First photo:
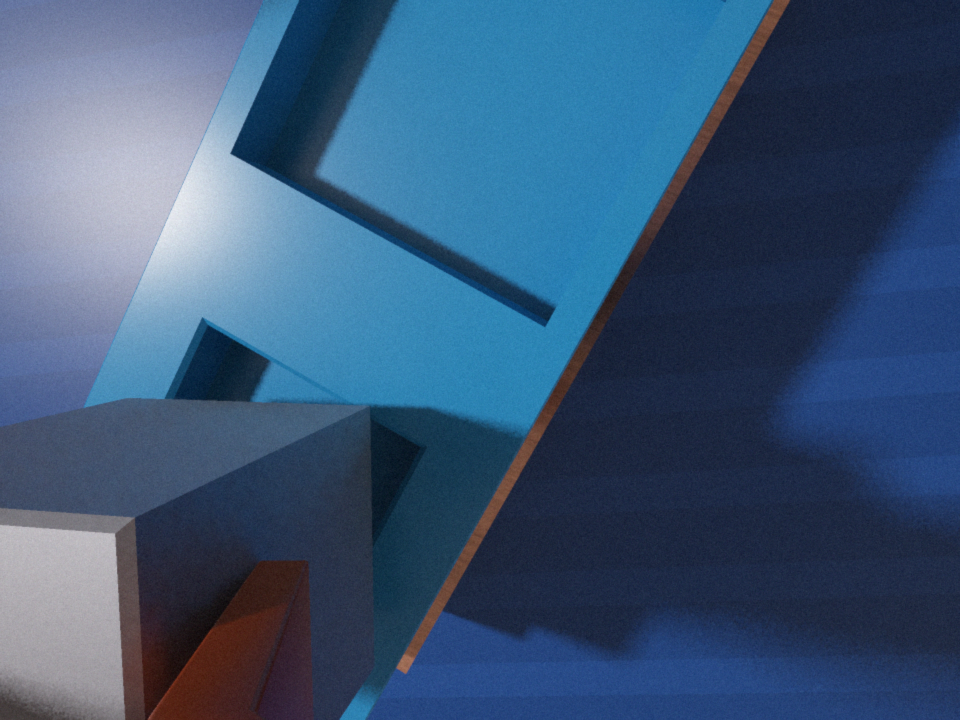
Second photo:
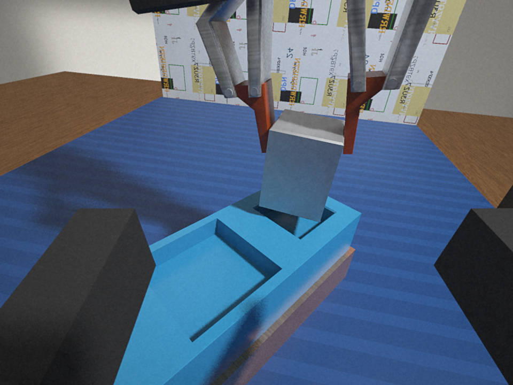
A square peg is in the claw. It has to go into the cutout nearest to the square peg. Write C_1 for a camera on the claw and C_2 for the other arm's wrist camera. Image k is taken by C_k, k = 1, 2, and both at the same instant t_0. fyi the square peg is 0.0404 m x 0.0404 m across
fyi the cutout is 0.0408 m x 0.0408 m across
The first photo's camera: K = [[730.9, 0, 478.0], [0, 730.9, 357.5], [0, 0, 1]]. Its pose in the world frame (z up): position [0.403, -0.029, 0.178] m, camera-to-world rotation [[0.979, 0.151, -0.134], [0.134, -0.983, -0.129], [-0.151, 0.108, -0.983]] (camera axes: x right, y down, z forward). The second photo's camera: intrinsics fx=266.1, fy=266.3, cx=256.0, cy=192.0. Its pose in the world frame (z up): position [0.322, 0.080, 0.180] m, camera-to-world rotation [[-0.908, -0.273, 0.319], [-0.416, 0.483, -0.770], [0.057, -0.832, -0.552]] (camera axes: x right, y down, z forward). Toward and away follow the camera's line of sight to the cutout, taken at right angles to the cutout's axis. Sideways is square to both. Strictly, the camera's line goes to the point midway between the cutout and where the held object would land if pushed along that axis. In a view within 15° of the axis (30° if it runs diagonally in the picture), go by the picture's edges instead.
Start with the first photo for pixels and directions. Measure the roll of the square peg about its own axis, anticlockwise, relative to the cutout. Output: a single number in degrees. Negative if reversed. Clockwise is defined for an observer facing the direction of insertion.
29
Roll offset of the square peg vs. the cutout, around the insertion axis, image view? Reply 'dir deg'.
ccw 29
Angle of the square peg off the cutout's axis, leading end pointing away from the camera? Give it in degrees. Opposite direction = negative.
-2
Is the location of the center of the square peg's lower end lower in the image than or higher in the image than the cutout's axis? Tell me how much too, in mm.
4 mm lower
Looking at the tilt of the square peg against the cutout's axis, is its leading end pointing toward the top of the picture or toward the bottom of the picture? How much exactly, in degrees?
2° down
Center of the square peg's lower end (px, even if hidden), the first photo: [252, 527]
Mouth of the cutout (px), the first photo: [257, 491]
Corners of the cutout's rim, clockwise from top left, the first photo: [204, 325], [419, 448], [309, 652], [109, 530]
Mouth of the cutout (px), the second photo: [294, 209]
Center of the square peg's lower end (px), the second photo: [293, 198]
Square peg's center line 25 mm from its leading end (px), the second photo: [300, 167]
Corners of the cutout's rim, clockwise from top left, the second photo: [254, 208], [290, 188], [335, 211], [300, 238]
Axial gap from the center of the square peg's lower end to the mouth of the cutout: 7 mm
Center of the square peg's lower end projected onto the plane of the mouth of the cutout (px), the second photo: [292, 206]
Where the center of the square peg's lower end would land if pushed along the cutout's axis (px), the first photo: [271, 513]
